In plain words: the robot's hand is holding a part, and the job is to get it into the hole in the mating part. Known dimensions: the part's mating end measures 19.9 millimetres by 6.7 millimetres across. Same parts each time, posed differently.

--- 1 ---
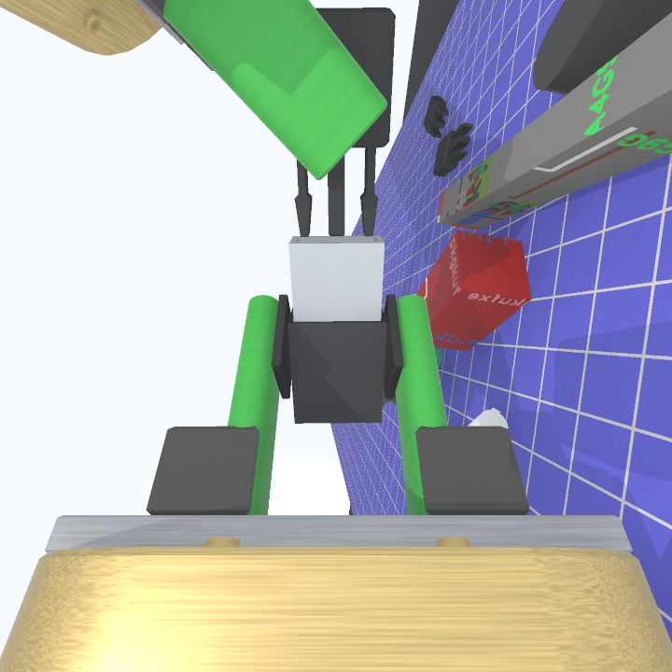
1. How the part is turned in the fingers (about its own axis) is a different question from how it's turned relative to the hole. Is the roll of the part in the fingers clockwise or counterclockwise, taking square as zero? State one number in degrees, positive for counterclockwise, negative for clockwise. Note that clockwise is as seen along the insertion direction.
-4.3
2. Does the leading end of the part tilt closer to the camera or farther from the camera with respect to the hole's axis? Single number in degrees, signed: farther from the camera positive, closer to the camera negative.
0.0
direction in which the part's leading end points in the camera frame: [0.01, 0.90, 0.43]

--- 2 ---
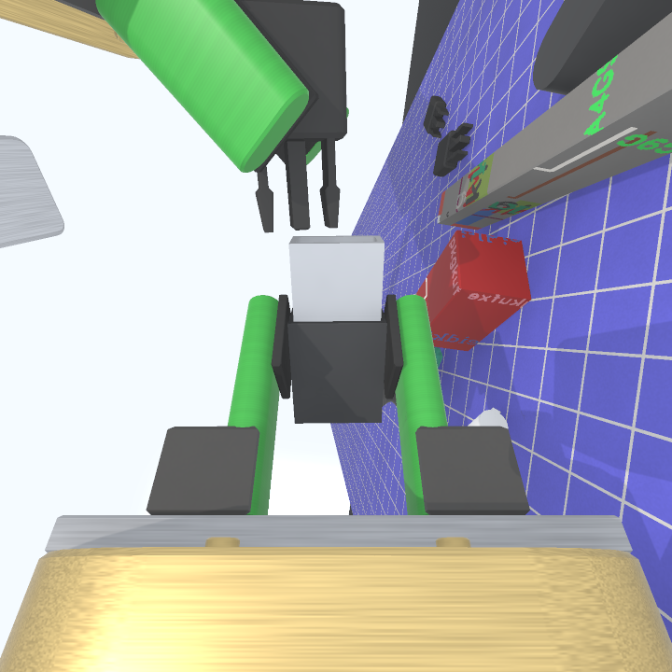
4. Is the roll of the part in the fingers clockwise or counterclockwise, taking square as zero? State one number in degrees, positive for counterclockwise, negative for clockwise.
+29.7
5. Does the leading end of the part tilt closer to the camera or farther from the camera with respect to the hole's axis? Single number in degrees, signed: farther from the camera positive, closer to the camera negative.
-2.1
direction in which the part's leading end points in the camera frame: [0.03, 0.92, 0.40]
